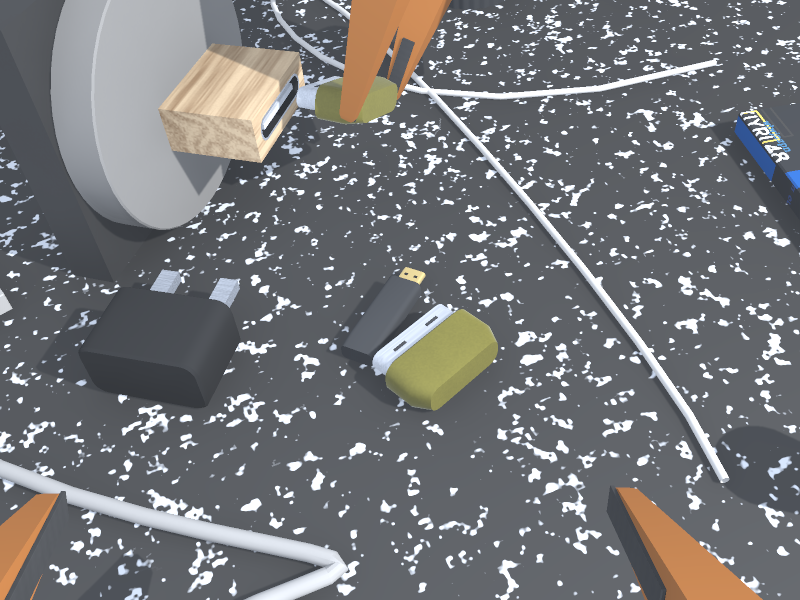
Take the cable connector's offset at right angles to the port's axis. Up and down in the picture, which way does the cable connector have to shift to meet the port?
Down
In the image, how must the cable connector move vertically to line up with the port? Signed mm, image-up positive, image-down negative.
-7 mm
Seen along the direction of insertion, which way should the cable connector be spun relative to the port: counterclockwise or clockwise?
It should be spun counterclockwise.
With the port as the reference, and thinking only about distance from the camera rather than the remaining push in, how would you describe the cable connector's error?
Further from the camera than the target
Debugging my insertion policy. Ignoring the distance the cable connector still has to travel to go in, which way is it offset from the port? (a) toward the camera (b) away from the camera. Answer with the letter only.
b
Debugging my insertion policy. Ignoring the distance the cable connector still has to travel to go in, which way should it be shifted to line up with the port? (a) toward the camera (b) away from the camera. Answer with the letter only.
a
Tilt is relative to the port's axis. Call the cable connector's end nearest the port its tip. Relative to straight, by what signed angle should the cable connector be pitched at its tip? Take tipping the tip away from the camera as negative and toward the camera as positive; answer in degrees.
+4°
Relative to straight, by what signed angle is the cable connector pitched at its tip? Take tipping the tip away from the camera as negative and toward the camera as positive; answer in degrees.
-4°
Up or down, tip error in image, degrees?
Up 4°
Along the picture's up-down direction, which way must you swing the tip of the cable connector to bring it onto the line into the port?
Downward
